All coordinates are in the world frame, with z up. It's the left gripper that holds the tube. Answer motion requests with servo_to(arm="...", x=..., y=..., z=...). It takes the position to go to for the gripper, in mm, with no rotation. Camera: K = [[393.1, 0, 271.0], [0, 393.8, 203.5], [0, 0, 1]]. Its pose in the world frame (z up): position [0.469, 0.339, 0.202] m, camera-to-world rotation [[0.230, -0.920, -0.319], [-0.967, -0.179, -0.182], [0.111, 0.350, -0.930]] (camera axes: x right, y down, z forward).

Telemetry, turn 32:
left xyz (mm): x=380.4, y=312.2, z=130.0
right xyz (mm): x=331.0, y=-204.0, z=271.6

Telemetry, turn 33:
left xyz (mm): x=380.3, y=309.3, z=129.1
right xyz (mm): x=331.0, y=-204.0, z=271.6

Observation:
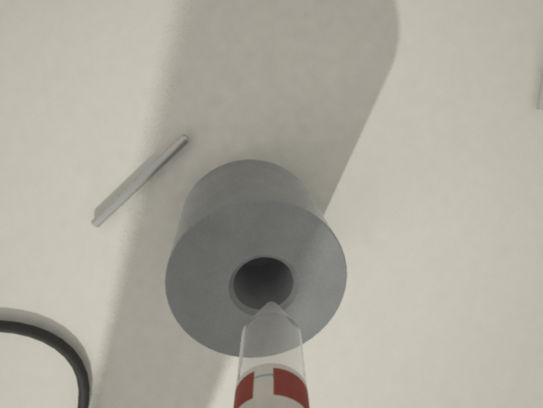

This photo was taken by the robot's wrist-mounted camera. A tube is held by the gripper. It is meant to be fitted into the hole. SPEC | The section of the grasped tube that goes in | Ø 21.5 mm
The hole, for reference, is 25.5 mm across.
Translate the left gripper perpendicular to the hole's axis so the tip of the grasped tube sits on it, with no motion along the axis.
servo_to(arm="left", x=385.3, y=312.9, z=129.1)
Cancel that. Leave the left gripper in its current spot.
servo_to(arm="left", x=380.3, y=309.3, z=129.1)
